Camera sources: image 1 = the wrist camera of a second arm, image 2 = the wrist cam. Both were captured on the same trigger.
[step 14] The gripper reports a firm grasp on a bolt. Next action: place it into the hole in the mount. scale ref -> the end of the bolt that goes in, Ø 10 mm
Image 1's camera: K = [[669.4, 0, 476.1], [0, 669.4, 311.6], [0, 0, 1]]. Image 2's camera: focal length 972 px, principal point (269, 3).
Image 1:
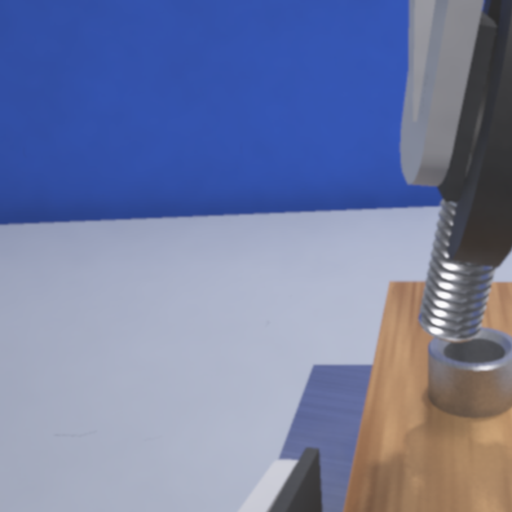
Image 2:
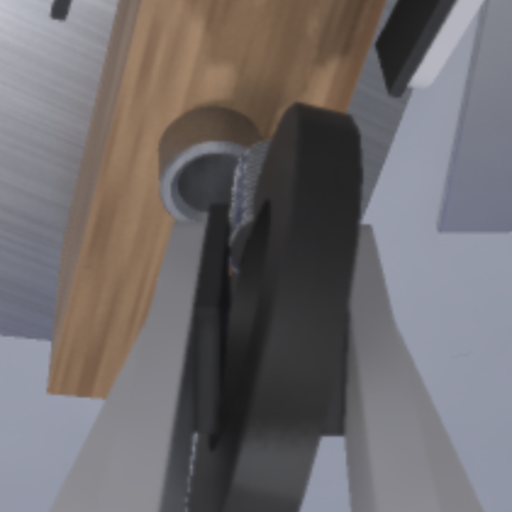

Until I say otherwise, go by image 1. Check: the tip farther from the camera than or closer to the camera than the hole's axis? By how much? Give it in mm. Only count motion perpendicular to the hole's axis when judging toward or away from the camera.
Closer, 10.9 mm

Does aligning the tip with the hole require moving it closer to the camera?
No

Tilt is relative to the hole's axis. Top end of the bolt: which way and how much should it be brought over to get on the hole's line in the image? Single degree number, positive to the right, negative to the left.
-11°

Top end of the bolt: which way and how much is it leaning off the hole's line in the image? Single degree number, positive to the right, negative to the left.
11°

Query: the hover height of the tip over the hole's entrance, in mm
9.1 mm

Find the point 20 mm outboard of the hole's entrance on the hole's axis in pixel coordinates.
(477, 235)

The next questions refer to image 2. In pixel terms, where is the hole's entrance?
(215, 188)

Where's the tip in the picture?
(271, 171)

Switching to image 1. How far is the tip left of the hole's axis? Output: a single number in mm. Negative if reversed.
4.2

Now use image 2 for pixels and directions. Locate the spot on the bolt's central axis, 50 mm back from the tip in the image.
(266, 417)

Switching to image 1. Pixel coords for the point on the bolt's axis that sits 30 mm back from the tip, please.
(491, 138)

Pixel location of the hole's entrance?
(474, 345)

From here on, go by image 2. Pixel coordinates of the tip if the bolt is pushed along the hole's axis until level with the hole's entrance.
(264, 133)

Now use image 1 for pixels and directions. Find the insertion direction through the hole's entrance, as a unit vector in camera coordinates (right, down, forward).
[-0.02, 0.91, 0.40]

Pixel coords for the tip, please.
(449, 324)

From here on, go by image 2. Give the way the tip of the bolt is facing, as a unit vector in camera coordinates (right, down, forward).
[0.01, -0.25, 0.97]

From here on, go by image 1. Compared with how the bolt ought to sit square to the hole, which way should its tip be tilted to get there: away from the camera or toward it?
Toward it

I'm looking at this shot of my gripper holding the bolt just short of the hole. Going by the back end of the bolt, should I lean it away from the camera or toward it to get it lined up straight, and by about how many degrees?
Away from the camera, 10°

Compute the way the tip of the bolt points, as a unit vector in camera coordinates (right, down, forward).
[-0.21, 0.82, 0.54]

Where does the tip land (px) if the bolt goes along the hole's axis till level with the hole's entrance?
(448, 375)

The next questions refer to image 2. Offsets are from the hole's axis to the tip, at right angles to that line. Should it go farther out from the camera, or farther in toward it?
Farther out from the camera, 8.3 mm.

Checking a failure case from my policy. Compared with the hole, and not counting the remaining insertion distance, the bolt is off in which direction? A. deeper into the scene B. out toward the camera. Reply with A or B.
B
